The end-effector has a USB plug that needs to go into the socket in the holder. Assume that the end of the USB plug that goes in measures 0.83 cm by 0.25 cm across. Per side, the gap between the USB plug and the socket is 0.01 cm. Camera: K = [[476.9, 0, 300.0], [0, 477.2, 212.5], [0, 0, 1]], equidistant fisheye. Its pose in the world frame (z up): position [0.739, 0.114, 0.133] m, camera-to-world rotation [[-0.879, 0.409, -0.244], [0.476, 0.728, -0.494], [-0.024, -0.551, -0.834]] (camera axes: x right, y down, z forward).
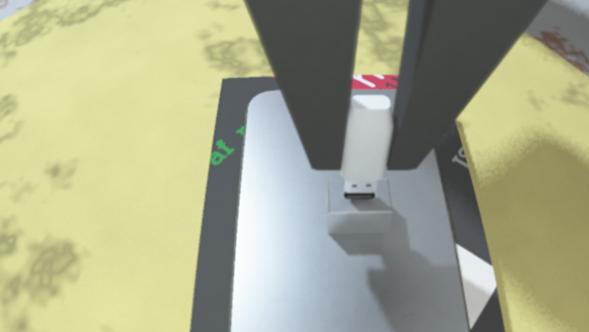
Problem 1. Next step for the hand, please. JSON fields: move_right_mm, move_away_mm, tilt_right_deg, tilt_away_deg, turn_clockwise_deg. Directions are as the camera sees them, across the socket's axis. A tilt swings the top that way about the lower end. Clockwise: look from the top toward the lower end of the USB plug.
{"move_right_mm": 0.0, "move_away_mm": 0.0, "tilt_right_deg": 0, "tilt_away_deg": 0, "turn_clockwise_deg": 0}
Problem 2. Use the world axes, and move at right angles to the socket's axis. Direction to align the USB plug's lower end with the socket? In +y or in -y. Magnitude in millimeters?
0.0 mm
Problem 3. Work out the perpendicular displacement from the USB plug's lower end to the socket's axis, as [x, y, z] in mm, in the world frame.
[0.0, 0.0, 0.0]
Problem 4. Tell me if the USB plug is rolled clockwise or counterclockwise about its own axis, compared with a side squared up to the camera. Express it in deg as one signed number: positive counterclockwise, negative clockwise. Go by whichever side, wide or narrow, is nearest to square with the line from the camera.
11
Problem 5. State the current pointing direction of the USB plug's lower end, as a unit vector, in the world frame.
[0.00, 0.00, -1.00]
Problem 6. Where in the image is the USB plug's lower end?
x=360, y=189
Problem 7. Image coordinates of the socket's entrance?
x=359, y=195
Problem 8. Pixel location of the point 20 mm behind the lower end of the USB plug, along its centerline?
x=366, y=137
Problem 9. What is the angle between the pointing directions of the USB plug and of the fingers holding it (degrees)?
2
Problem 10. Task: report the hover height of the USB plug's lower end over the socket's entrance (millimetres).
2.6
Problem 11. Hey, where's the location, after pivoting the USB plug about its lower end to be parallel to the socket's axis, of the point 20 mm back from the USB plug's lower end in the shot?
x=366, y=137
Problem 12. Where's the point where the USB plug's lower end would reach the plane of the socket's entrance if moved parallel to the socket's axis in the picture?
x=359, y=195
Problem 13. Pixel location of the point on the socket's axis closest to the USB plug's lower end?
x=360, y=189
